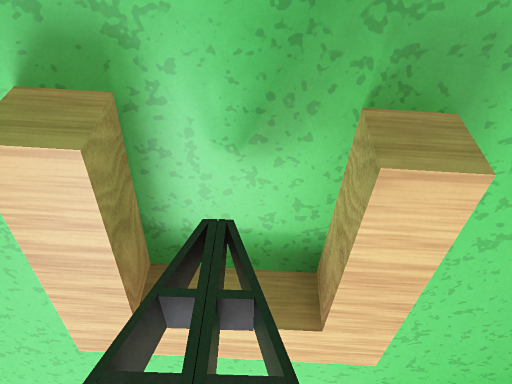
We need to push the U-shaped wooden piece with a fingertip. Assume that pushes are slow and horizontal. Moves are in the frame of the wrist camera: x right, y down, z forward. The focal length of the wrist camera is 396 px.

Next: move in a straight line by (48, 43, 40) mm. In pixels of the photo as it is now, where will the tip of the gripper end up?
(367, 343)

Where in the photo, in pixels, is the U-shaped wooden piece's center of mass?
(232, 271)

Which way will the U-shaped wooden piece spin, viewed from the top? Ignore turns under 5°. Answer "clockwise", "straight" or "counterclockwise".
clockwise

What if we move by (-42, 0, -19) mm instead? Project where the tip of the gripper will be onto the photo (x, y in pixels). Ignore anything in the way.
(0, 239)
